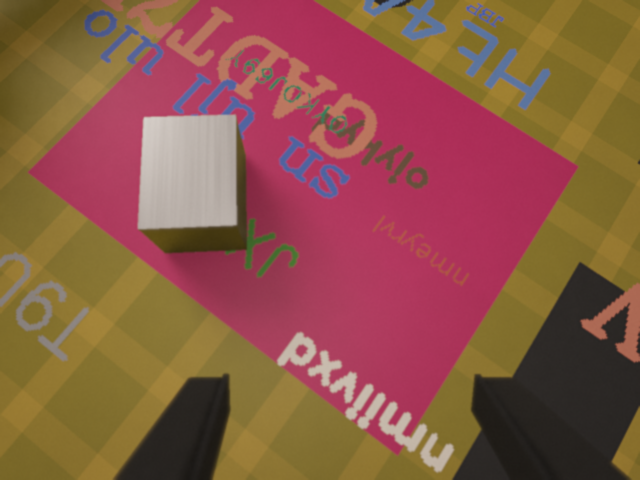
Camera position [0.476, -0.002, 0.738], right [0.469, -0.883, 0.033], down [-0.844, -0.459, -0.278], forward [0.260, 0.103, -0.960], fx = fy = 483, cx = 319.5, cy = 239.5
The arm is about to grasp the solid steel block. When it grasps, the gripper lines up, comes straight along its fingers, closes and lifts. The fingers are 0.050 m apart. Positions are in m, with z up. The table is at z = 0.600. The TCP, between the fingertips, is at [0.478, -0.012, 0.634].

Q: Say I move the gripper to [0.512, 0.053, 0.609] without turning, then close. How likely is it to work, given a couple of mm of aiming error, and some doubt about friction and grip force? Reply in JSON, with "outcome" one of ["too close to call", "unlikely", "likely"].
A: {"outcome": "likely"}
